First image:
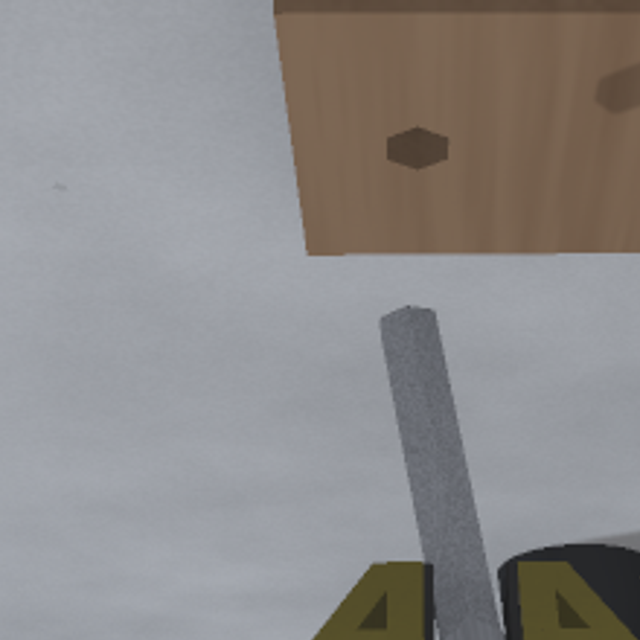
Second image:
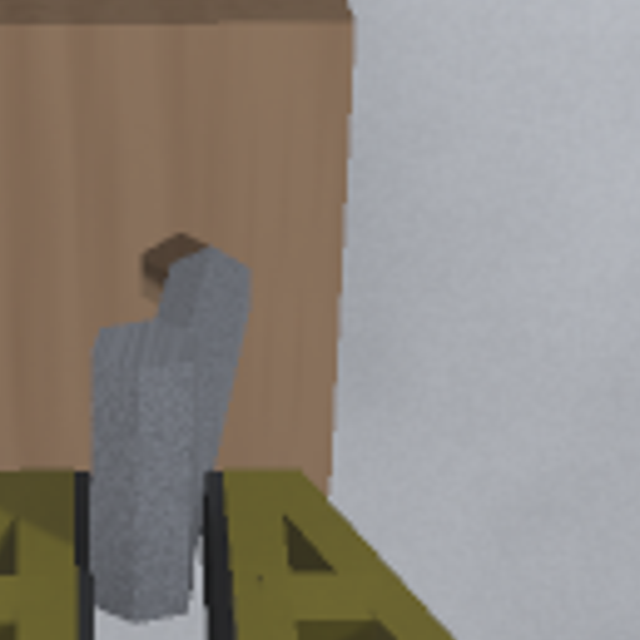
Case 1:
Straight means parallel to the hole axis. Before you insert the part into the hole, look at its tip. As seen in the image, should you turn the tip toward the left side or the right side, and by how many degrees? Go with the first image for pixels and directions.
The right side, 9.6 degrees
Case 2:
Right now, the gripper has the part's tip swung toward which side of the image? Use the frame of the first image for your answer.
Left
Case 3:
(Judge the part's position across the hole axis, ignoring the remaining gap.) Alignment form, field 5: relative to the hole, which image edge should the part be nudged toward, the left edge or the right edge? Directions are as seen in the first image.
Right edge
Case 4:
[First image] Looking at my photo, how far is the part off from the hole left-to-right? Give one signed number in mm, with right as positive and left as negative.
-1 mm
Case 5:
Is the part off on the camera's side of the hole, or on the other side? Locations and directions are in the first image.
the other side
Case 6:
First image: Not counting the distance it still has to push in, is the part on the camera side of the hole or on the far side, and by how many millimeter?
On the far side, 7 mm.
